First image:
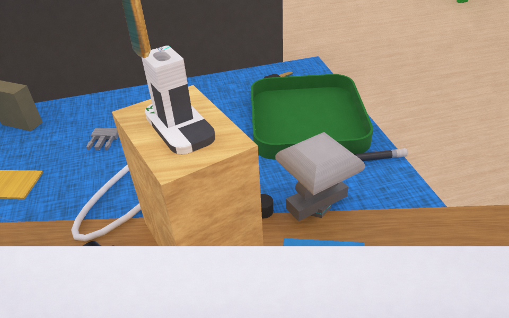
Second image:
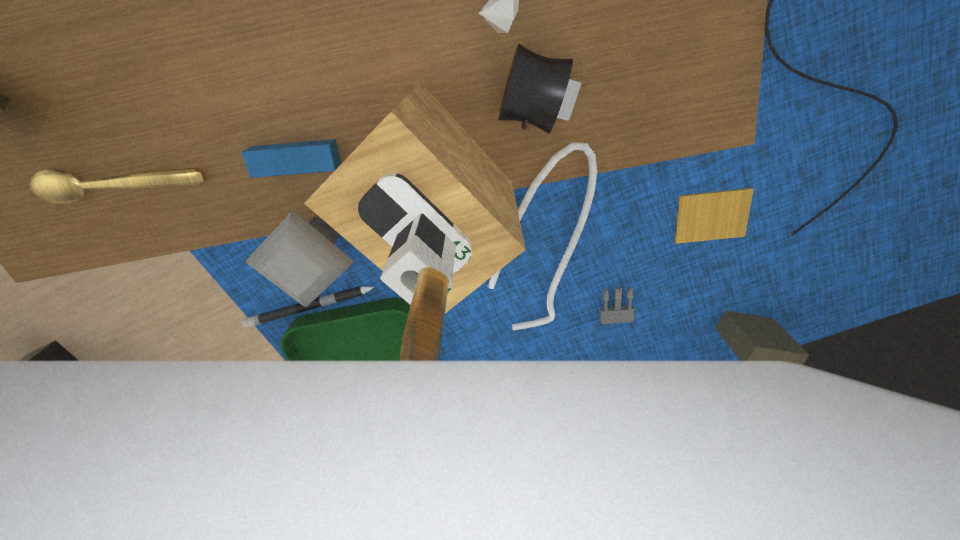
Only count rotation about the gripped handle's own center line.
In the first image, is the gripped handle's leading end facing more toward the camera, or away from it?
away

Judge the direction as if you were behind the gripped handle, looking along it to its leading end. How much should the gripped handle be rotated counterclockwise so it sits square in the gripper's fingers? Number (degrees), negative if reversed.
28

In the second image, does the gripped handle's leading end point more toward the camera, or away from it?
away
